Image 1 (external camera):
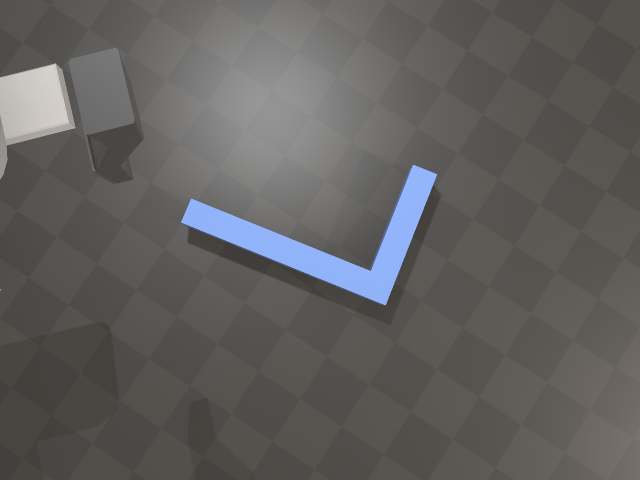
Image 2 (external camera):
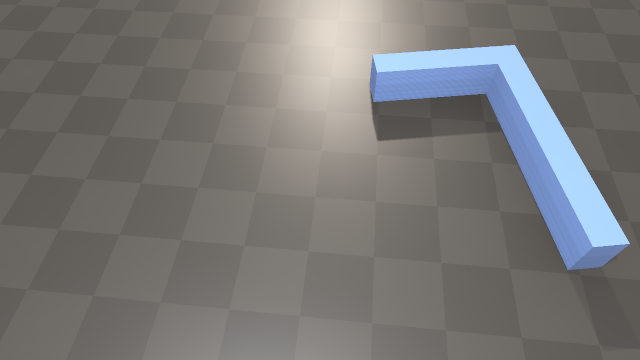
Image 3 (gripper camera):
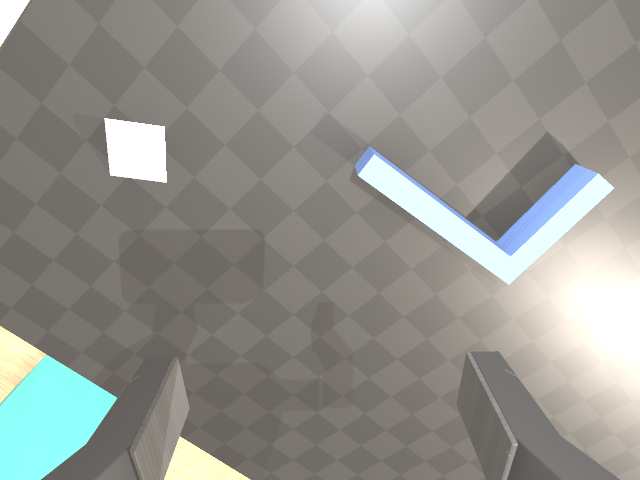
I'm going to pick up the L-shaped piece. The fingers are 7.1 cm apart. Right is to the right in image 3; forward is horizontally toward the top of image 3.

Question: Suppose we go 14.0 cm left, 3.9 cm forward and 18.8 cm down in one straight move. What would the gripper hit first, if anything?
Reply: Nothing
